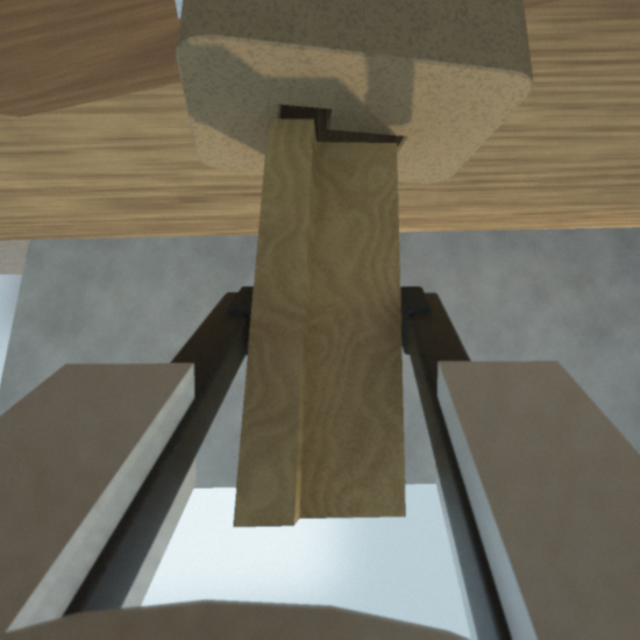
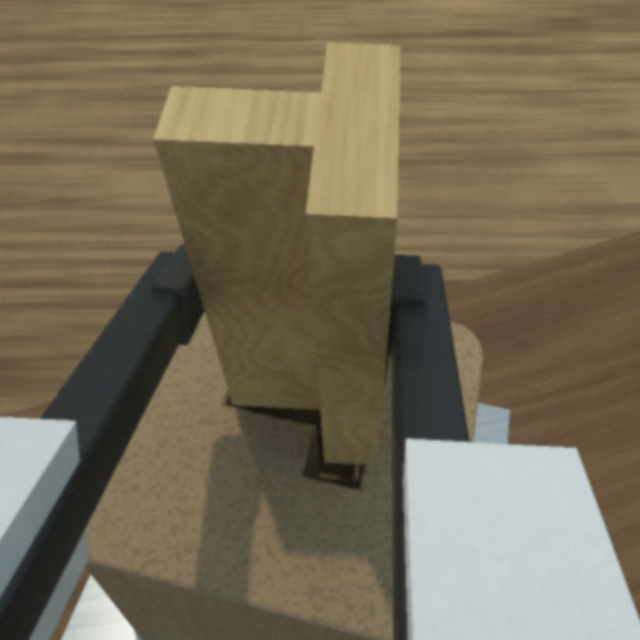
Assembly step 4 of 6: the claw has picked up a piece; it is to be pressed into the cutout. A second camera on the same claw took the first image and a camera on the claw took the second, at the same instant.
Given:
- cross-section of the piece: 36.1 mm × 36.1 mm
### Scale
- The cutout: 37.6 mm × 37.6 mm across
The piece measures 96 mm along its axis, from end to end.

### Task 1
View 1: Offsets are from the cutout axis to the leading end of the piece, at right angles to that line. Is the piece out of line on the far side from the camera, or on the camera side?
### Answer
On the far side from the camera, 1.1 mm.
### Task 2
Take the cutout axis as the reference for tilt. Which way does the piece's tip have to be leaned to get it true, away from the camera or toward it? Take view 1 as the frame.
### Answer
Toward
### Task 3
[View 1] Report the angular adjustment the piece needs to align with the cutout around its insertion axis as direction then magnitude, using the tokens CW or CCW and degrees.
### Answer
CW 10
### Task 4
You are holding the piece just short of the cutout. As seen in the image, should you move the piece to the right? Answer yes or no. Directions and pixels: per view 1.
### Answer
Yes
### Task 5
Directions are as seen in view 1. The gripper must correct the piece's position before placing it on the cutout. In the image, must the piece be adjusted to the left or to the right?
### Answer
To the right
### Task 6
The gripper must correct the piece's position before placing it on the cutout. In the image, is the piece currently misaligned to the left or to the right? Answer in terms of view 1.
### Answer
To the left
